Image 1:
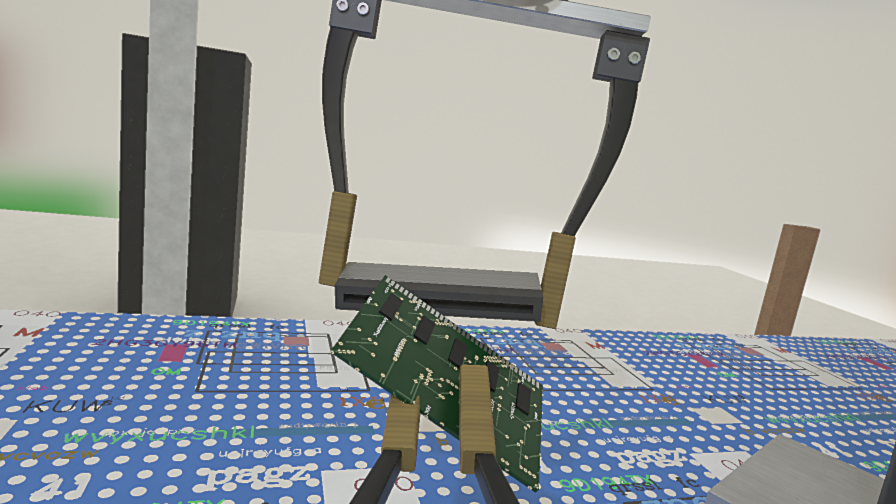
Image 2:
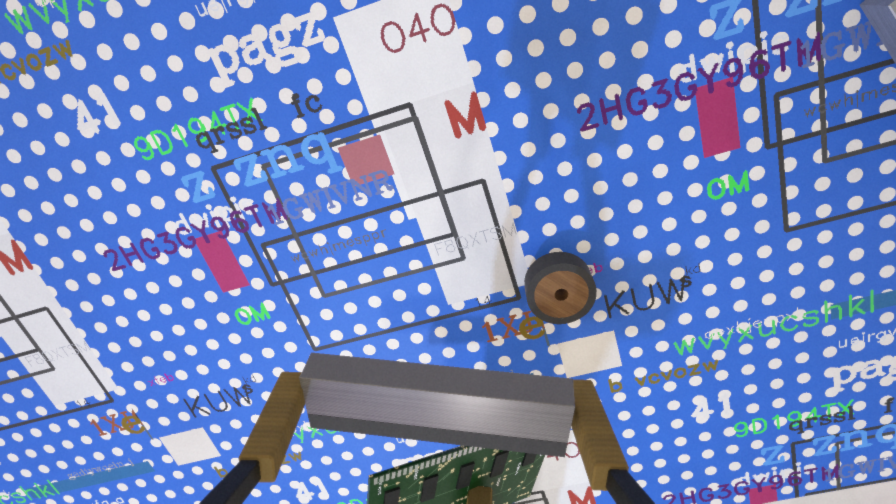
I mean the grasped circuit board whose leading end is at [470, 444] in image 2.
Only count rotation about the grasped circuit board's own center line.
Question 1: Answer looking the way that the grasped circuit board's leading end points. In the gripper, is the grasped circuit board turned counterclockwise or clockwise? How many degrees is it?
32° clockwise
